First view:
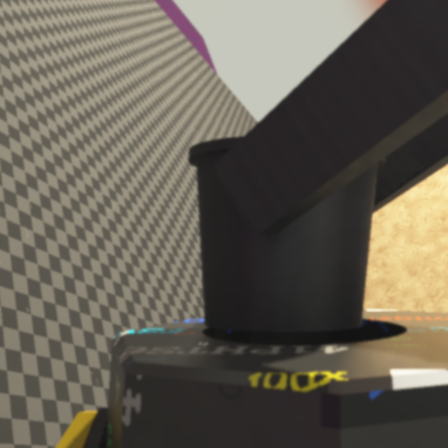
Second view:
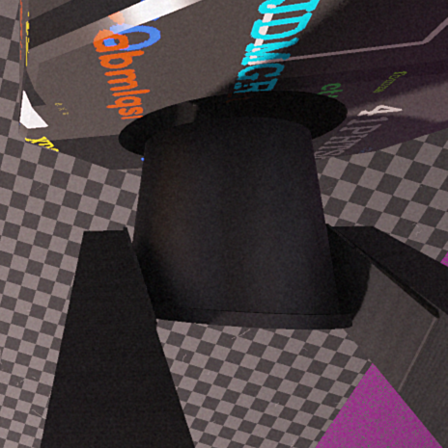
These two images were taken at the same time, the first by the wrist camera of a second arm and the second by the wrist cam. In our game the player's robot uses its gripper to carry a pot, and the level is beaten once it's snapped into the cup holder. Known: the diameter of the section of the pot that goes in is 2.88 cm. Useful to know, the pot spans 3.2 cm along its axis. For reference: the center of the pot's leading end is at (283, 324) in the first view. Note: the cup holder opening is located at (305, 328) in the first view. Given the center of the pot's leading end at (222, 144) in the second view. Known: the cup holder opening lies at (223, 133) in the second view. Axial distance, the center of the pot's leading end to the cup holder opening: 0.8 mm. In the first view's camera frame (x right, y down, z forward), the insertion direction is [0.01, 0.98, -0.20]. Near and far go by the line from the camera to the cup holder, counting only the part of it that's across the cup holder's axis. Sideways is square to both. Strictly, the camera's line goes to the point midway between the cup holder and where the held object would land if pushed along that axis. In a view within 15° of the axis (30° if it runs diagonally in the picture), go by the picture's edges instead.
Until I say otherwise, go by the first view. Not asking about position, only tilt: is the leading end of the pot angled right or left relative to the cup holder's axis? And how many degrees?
left, 1°

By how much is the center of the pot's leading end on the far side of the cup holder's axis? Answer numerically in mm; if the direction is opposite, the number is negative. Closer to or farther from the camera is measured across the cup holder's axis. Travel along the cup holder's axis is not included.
0.0

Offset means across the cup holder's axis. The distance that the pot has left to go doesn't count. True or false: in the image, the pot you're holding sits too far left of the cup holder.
True

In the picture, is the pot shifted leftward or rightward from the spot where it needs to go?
It's shifted leftward.

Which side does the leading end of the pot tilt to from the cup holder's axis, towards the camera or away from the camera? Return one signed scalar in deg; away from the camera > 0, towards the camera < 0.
-3

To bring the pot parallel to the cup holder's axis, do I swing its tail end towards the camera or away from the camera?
towards
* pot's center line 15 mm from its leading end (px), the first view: (285, 241)
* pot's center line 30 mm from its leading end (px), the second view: (223, 305)
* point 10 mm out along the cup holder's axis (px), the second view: (226, 188)
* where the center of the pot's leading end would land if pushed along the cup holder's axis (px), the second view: (222, 140)
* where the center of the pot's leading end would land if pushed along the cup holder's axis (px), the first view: (283, 329)

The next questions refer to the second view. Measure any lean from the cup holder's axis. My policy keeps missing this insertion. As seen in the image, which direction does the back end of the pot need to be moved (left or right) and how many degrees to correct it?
Right, 3 degrees

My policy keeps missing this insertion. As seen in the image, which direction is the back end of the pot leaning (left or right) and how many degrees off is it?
Left, 3 degrees
